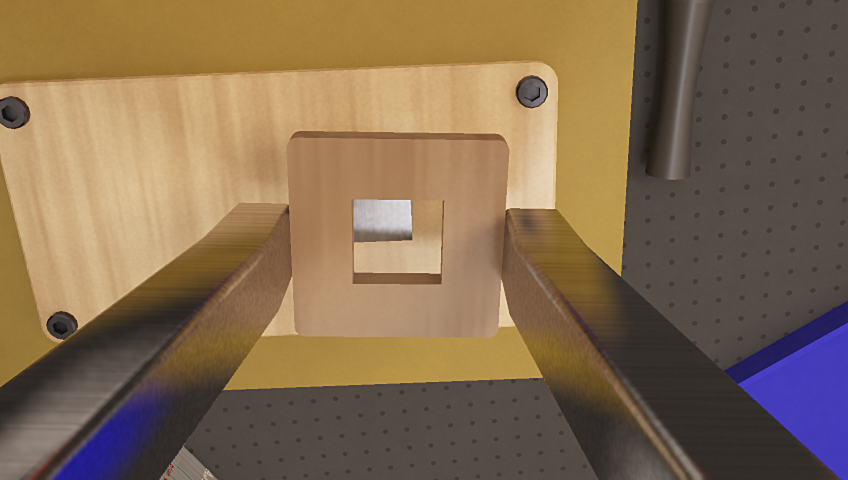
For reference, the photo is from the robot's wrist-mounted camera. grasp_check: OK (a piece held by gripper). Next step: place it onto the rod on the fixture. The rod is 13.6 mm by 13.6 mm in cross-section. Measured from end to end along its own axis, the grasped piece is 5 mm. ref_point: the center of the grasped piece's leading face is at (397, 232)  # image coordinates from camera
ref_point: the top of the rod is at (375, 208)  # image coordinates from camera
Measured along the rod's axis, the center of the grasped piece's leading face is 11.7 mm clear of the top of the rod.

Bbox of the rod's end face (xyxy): [336, 172, 412, 243]
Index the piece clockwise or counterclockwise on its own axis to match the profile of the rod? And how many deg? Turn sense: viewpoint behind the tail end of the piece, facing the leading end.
3.4° counterclockwise
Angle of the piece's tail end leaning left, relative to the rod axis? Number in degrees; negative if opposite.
-0.8
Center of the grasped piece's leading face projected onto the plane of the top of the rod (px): (398, 210)
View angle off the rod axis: 19.7°
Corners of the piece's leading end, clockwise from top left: (289, 130), (506, 133), (494, 325), (298, 323)
